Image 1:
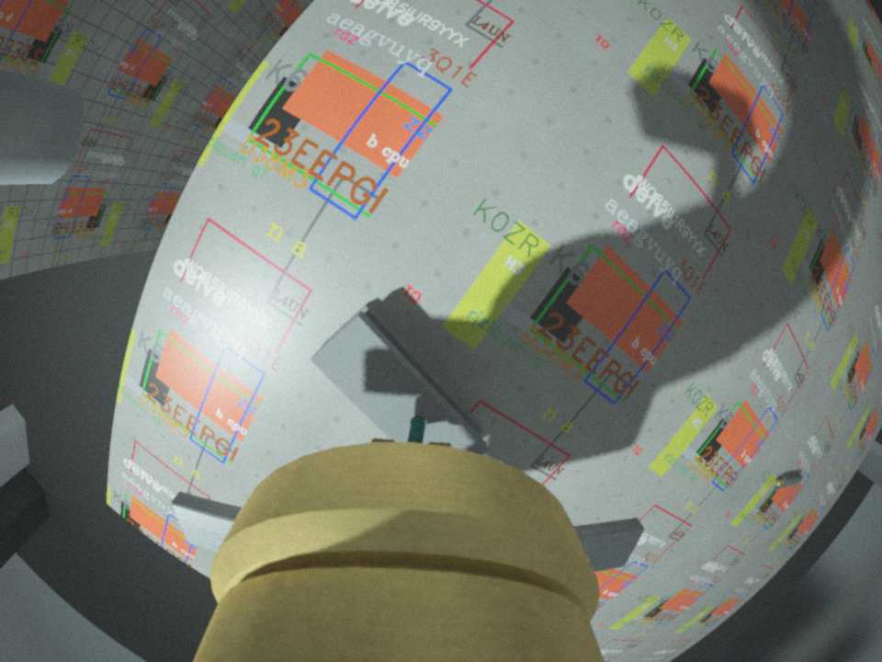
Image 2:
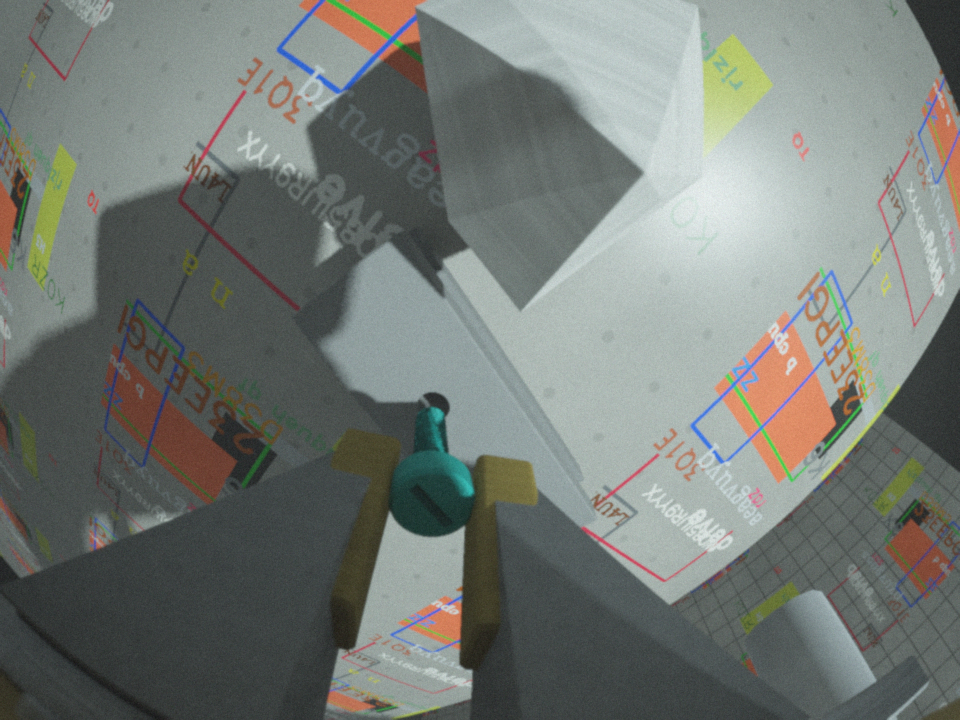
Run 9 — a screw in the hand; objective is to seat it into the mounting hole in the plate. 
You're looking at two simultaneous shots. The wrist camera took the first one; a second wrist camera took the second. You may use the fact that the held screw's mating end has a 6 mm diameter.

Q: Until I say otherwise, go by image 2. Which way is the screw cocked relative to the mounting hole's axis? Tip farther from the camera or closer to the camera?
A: Farther
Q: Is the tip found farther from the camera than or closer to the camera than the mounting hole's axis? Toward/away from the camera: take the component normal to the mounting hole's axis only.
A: Farther
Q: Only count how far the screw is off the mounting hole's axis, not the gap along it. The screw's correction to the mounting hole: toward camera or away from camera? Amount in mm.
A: Toward camera, 1 mm.
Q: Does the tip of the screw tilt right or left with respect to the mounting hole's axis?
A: Left
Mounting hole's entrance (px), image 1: [418, 422]
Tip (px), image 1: [418, 423]
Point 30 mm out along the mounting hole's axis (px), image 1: [417, 465]
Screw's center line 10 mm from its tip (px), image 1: [415, 439]
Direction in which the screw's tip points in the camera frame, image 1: [0.06, -0.39, 0.92]
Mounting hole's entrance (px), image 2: [433, 406]
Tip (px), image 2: [430, 420]
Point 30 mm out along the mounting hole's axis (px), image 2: [411, 509]
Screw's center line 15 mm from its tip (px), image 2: [431, 456]
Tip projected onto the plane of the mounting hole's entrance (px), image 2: [432, 412]
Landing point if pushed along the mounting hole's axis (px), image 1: [418, 420]
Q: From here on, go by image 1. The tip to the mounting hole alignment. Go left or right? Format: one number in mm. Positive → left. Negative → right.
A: 0
